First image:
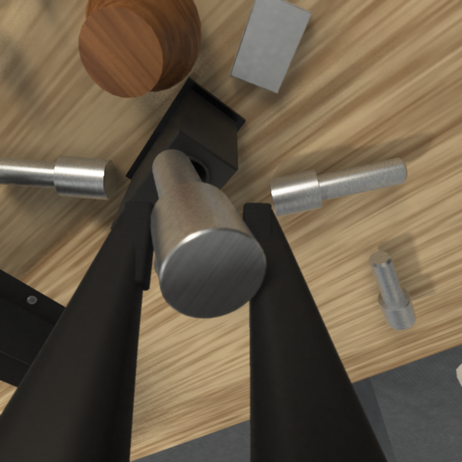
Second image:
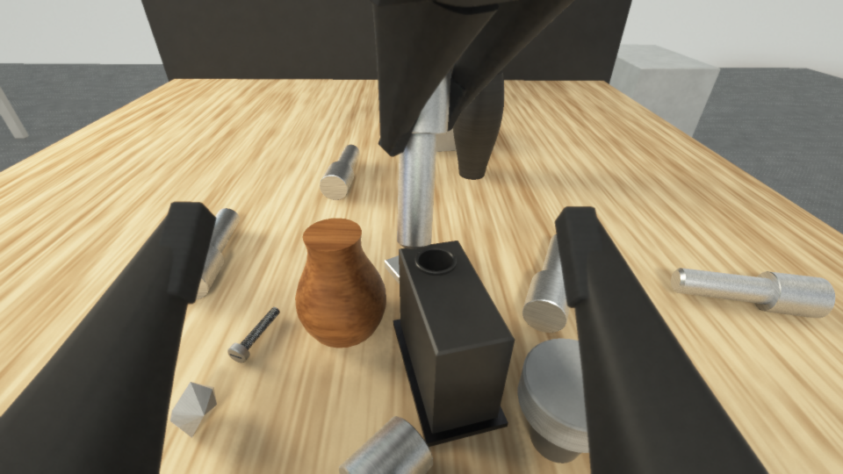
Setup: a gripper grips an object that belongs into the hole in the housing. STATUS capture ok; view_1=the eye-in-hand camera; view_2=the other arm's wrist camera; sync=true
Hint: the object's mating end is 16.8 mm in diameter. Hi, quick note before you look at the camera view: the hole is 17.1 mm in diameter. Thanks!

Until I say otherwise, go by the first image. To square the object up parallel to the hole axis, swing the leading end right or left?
right

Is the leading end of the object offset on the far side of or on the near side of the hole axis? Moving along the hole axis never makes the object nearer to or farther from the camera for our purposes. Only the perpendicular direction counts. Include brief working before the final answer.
The first image: leading end at (171, 167), hole at (188, 176)
The second image: leading end at (414, 245), hole at (435, 259)
Let g be the gap along the axis, d the offset away from the first image's camera, and s the offset to the right in the first image
s ≈ -8.1 mm
In the first image it looks -2.6 mm out along the axis: 0.51 g + 0.86 d + 0.04 s = -2.6
In the second image it looks 6.3 mm out along the axis: 0.78 g - 0.49 d + 0.39 s = 6.3
Solving: g = 7.6 mm, d = -7.2 mm
Answer: near side

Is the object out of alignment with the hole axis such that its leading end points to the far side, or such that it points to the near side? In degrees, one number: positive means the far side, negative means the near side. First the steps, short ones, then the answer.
Leading end at (171, 167)
50 mm back along its center line: (191, 216)
If it were straight, that would be at (151, 242)
The difference has a component of 28.7 px to the near side
At about 2.41 px/mm, that's 28.7 / 2.41 = 11.9 mm
Its rear end leans asin(11.9 / 50) = 14° that way, so its leading end points to the far side
Answer: 14

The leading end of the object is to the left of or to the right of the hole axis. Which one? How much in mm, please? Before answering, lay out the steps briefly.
Leading end at (171, 167), hole at (188, 176)
Gap along the axis ≈ 7.6 mm
Pushed straight in, it lands at (173, 159)
Its miss has a component of 17.8 px left
Scale that way ≈ 2.2 px/mm
Offset = 17.8 / 2.2 = 8.1 mm
Answer: left, 8.1 mm
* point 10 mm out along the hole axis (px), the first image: (186, 188)
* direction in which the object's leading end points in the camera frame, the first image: [-0.27, -0.47, 0.84]
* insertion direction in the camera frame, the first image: [0.00, -0.63, 0.78]
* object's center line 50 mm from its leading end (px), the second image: (418, 139)
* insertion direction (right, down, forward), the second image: [-0.01, 0.82, 0.58]
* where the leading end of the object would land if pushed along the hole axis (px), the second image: (414, 257)

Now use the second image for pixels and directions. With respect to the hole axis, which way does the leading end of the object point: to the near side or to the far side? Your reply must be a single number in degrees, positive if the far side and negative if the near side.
-18

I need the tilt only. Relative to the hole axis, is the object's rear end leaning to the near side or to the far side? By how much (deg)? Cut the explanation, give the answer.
far side, 18°
